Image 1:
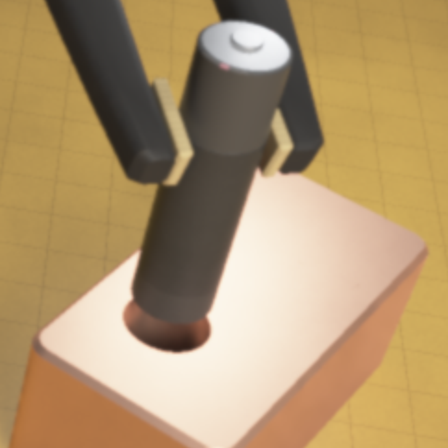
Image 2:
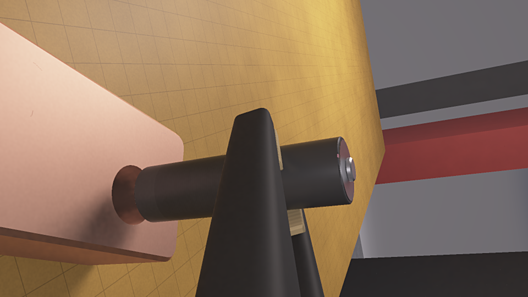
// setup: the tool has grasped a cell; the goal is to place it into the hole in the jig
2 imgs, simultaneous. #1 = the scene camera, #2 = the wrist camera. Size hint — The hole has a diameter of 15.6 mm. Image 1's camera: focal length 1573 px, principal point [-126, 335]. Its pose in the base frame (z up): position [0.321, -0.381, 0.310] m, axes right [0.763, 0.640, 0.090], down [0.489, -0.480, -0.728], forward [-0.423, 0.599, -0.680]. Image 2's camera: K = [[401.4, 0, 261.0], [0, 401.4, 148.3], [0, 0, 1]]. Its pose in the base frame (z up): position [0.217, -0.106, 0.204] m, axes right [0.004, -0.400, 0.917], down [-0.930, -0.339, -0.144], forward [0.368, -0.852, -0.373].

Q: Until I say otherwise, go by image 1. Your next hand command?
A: Move the cell 0.5 mm right. Then push it straight in.
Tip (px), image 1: [171, 296]
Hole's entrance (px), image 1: [167, 322]
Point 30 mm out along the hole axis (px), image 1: [207, 184]
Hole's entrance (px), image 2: [133, 194]
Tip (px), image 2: [152, 194]
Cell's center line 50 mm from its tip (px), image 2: [347, 169]
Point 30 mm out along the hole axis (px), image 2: [236, 181]
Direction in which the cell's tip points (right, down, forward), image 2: [-0.92, 0.14, 0.37]
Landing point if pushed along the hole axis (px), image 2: [134, 196]
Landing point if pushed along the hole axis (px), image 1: [164, 321]
